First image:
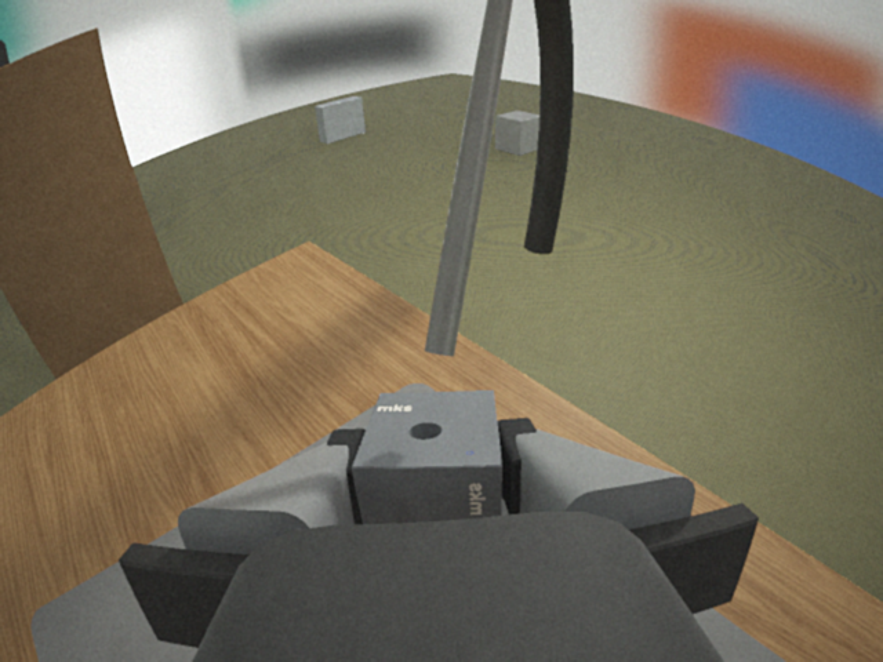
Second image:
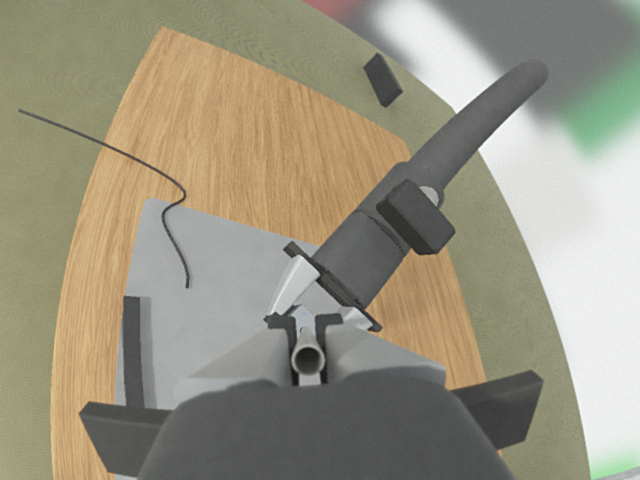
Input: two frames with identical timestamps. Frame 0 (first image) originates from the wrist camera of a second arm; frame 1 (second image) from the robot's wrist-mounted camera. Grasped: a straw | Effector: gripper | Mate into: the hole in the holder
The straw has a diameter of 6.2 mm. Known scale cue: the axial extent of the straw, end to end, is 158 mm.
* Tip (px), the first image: (439, 353)
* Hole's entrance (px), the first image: (425, 430)
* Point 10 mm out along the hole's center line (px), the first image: (421, 388)
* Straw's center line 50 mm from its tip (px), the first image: (479, 121)
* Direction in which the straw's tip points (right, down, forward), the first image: [-0.17, 0.98, 0.05]
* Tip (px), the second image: (306, 330)
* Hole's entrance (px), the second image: (304, 331)
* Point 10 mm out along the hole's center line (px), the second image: (309, 331)
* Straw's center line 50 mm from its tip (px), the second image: (306, 334)
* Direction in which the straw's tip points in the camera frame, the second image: [-0.04, 0.22, 0.97]
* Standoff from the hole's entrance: 16.2 mm
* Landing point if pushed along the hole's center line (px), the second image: (297, 330)
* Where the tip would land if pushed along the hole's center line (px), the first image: (443, 422)
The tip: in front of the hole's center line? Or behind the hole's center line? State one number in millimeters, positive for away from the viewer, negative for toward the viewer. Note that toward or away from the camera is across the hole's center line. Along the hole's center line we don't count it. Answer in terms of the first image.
2.9
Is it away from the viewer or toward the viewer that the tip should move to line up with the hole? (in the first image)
Toward
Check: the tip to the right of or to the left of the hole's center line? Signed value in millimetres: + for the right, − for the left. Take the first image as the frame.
4.0
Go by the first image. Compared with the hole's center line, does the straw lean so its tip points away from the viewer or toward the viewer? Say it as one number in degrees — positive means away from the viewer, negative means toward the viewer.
-16
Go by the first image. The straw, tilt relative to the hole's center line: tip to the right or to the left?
Left
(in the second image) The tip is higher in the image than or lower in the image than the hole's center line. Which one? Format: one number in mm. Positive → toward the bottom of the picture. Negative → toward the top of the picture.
-0.5
